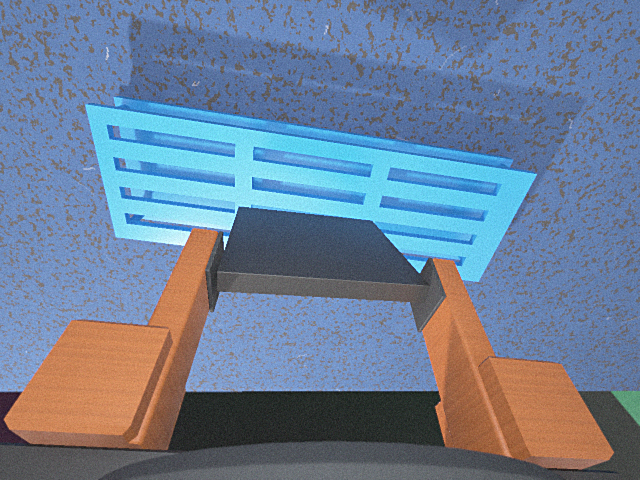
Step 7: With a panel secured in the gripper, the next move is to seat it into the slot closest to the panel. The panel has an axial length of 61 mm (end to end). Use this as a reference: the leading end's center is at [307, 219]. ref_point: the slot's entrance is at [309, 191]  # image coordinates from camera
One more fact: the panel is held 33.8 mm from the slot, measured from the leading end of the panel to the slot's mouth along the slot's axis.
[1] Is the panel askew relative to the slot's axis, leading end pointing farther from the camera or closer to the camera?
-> Farther
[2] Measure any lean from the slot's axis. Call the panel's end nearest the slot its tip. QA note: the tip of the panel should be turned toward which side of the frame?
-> Right
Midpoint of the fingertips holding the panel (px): [324, 265]
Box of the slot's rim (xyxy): [251, 176, 366, 204]
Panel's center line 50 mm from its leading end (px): [323, 270]
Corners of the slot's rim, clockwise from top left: [252, 176], [366, 193], [363, 204], [251, 189]
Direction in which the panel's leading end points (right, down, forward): [-0.14, -0.38, 0.91]
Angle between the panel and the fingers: 21 deg
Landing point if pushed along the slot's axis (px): [309, 190]
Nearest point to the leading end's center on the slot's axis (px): [306, 220]
